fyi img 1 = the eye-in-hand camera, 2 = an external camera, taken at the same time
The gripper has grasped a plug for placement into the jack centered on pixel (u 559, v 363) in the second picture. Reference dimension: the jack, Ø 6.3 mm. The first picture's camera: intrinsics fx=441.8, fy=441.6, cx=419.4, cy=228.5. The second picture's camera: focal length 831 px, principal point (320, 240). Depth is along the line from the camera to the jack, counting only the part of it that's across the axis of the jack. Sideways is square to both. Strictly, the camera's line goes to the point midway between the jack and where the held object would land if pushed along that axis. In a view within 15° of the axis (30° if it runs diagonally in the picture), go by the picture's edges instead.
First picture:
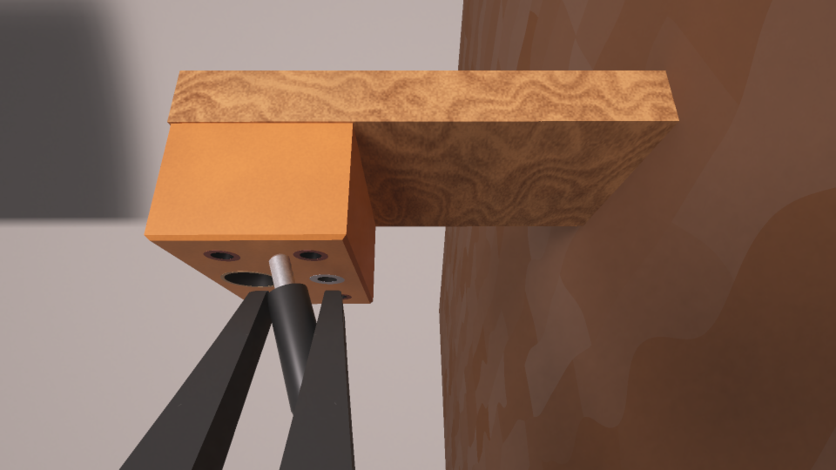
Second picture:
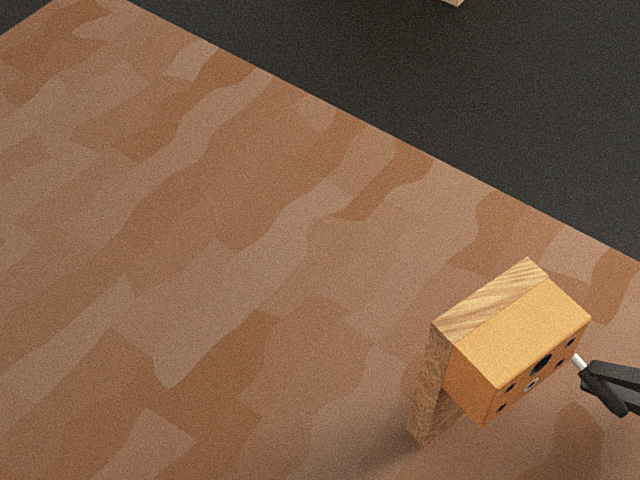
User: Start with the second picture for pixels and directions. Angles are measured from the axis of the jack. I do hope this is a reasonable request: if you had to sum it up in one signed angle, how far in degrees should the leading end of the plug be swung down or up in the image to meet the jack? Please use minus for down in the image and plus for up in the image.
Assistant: -5°

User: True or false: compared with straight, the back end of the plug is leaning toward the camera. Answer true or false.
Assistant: false

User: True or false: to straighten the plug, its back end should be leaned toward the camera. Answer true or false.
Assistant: true

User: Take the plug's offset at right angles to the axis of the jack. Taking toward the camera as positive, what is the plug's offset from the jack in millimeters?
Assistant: 3 mm

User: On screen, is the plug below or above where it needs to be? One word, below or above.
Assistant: above

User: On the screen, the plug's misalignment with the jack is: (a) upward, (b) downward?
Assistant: (a) upward

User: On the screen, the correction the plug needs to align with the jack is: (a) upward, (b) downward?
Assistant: (b) downward
